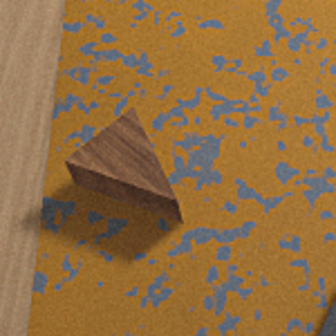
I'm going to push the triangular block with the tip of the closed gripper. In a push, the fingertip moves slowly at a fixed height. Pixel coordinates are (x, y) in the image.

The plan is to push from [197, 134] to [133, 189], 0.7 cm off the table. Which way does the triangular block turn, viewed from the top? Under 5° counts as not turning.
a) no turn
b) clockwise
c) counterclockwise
b
